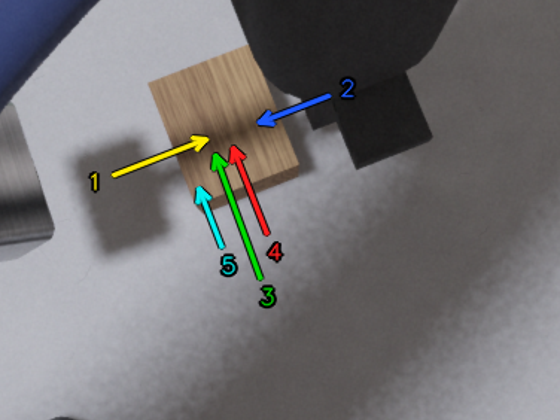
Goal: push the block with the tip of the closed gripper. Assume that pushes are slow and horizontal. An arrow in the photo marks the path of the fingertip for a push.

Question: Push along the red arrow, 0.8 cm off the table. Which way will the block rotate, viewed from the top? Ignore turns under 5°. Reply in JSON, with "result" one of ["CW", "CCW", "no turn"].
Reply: {"result": "no turn"}
